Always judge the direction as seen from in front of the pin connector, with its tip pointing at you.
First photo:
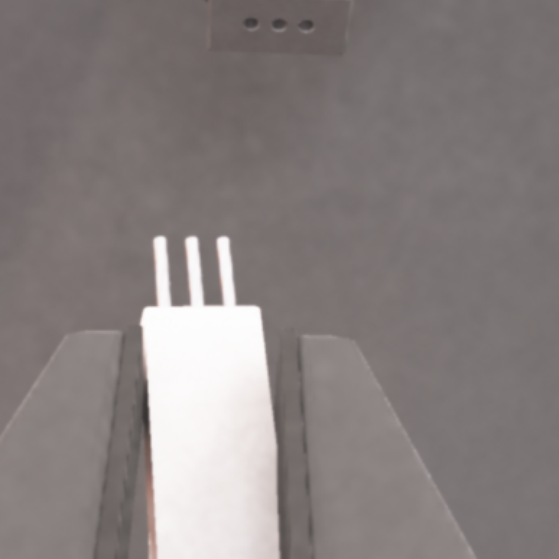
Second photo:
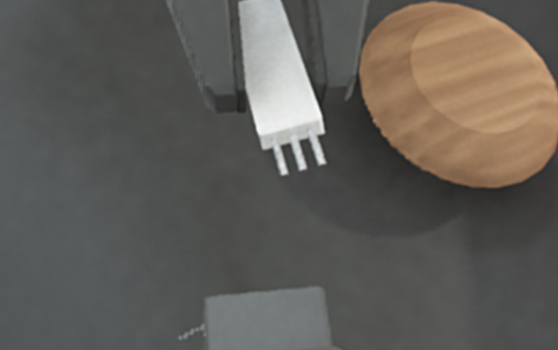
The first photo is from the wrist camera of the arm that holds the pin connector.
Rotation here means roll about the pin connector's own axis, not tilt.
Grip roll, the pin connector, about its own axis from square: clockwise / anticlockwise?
anticlockwise

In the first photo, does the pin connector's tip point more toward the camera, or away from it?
away

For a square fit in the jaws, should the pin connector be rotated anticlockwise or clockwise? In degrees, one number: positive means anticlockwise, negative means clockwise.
-9
